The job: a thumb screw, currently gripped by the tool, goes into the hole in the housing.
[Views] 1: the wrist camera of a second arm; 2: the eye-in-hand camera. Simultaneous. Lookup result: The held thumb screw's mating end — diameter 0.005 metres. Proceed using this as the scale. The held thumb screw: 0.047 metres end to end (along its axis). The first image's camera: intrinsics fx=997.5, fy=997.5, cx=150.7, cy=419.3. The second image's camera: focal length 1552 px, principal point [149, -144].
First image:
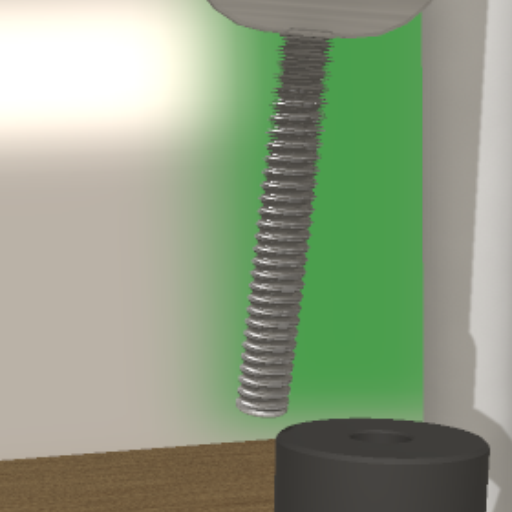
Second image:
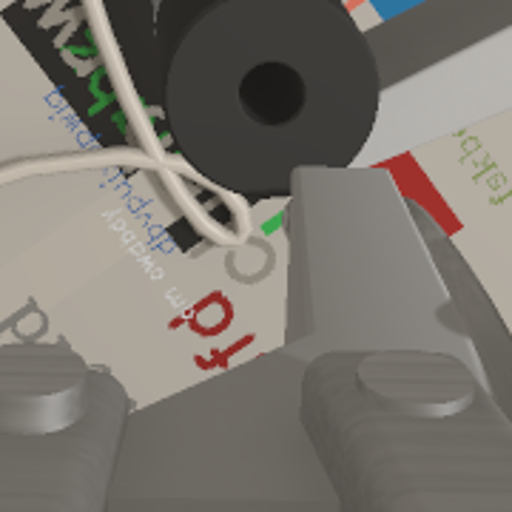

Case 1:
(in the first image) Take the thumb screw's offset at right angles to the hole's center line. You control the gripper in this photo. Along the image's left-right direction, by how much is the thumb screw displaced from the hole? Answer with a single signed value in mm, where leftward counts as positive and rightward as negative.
+10.9 mm

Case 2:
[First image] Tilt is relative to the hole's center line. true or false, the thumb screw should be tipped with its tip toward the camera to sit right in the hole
true

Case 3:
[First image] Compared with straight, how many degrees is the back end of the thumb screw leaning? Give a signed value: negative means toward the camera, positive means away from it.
-9.6°

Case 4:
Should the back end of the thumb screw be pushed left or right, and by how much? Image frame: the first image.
Left, 5.9°
